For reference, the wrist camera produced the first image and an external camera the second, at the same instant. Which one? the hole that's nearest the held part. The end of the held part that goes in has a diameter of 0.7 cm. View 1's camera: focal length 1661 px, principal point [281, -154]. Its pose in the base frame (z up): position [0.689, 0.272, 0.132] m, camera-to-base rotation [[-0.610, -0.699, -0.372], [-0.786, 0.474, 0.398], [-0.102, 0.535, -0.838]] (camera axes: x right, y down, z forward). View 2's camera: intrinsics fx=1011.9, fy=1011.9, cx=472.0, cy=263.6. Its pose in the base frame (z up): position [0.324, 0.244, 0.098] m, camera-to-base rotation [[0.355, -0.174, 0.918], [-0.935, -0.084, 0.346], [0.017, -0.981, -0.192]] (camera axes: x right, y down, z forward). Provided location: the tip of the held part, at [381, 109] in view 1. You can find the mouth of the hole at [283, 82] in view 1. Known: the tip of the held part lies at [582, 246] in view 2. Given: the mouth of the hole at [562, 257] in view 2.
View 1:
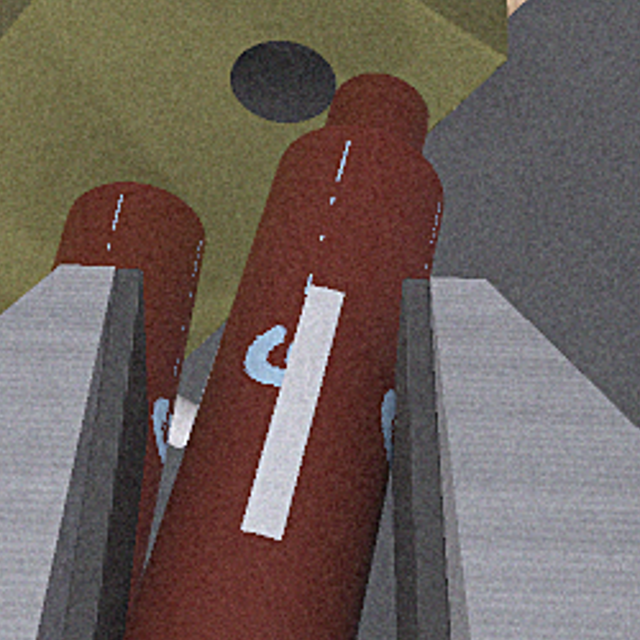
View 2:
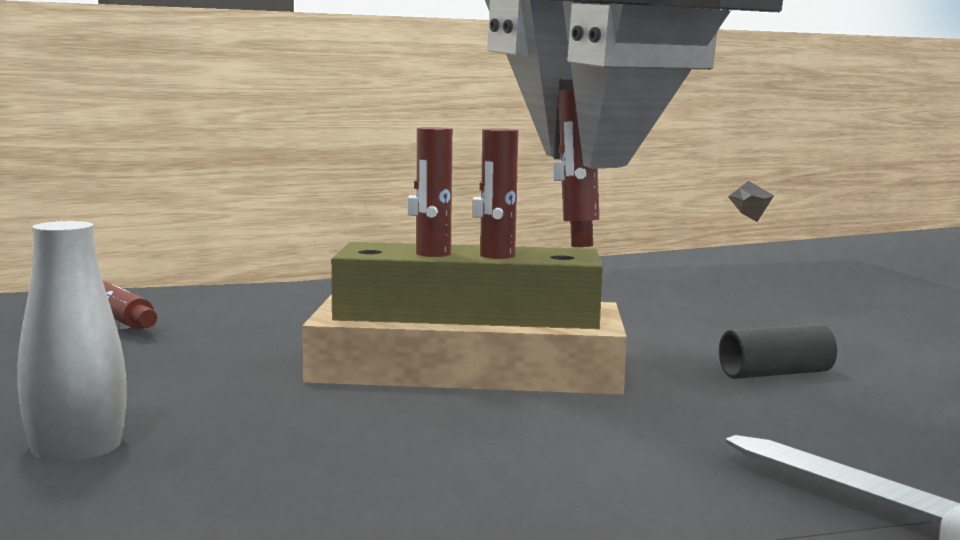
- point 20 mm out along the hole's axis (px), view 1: [251, 287]
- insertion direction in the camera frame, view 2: [-0.02, 0.98, 0.19]

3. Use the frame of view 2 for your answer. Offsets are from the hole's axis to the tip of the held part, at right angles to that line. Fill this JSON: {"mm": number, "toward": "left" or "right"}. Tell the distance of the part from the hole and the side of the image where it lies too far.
{"mm": 6.2, "toward": "right"}

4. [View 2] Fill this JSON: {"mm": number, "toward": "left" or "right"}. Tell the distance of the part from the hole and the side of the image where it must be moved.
{"mm": 6.2, "toward": "left"}
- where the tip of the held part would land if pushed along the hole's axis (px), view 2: [581, 261]

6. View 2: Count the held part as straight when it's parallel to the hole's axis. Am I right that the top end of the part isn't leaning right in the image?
Yes

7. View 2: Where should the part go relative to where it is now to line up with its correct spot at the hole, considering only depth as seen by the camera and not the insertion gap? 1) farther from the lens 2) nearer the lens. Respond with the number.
1

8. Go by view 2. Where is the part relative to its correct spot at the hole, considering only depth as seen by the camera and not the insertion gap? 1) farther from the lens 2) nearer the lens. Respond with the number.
2

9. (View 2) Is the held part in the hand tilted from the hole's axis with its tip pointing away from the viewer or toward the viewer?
toward

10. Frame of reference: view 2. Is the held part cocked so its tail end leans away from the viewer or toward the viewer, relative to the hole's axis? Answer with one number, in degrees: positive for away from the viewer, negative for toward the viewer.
6
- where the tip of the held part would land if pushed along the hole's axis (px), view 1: [384, 66]
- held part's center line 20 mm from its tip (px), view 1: [324, 324]
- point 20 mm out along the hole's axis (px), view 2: [564, 195]
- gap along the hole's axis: 4.6 mm
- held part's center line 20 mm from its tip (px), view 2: [579, 182]
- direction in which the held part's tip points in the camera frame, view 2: [0.05, 1.00, 0.09]
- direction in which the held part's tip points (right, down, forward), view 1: [0.22, -0.52, 0.82]
